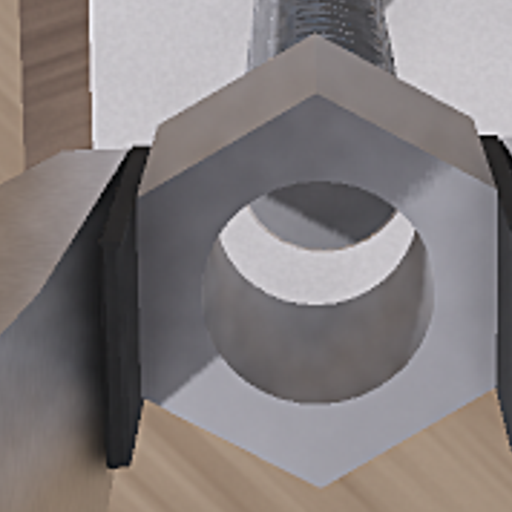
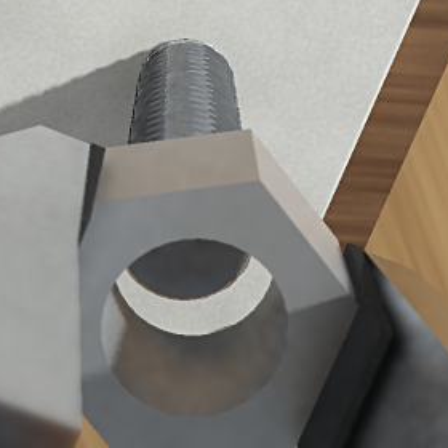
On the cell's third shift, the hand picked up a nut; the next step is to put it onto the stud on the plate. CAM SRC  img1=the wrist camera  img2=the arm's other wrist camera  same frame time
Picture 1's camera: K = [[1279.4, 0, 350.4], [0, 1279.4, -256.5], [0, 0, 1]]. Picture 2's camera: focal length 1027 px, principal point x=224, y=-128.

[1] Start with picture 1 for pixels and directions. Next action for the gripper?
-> Shift the nut 1 mm right and 1 mm towards the camera. Then slide it straight on.

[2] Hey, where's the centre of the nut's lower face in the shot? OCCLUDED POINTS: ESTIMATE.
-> x=316, y=207

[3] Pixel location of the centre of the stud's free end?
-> x=324, y=169

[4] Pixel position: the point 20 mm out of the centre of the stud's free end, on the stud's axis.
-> x=328, y=288

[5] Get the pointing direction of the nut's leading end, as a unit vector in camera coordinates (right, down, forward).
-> [-0.04, -0.09, 1.00]

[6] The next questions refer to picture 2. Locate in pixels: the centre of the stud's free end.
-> x=185, y=234

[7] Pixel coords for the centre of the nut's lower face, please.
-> x=194, y=257

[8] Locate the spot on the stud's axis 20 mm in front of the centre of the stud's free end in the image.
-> x=185, y=335

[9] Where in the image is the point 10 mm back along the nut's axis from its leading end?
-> x=194, y=307

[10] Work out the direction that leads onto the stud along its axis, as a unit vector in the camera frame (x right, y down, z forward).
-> [-0.04, -0.09, 1.00]

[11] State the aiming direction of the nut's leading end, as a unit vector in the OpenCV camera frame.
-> [-0.04, -0.09, 1.00]

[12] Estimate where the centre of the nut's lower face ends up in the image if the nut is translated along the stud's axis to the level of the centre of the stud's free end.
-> x=193, y=232

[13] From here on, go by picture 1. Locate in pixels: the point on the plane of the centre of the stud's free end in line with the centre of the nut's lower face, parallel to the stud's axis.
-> x=316, y=176
